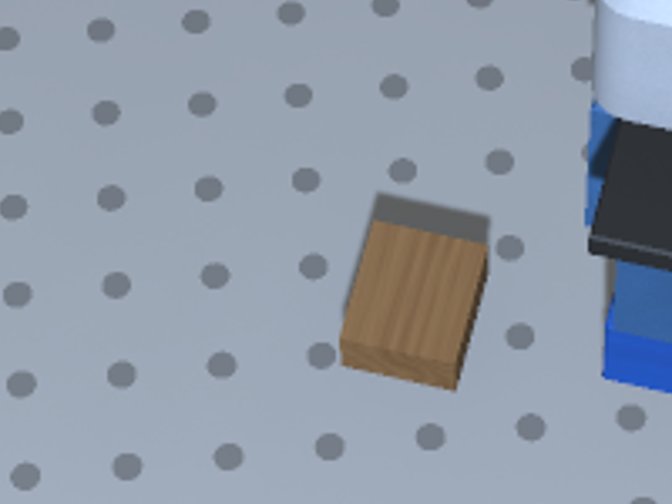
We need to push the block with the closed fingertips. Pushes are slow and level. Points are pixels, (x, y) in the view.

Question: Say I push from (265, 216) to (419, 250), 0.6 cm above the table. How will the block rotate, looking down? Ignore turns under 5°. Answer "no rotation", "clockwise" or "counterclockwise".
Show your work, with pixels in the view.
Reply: In the view, it goes mostly right.
The center of mass is at (414, 305).
The push's line passes above the center of mass.
Pushing right, above the center of mass, turns it clockwise.
Answer: clockwise
